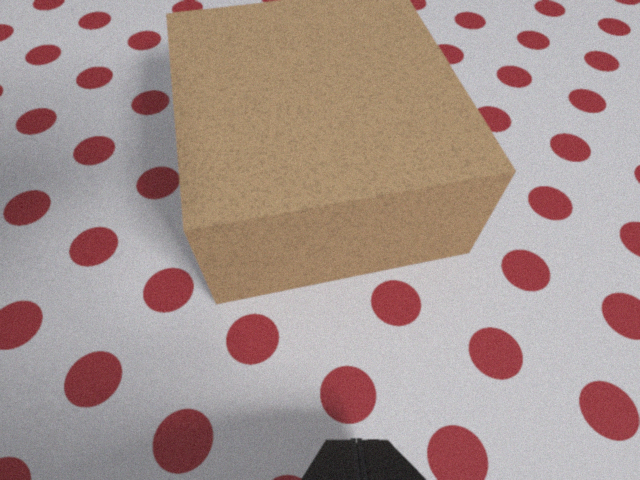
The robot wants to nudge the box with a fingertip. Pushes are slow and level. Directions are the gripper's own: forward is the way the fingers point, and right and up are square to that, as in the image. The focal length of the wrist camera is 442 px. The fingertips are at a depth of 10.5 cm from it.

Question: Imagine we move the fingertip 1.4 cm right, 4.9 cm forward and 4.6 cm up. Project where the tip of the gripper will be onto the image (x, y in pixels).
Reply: [387, 216]

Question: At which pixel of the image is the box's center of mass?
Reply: [316, 132]

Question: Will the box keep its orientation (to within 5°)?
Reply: No.

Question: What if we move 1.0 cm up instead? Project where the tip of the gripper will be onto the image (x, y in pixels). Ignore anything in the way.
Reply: [356, 409]

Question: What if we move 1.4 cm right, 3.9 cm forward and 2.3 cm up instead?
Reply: [391, 296]
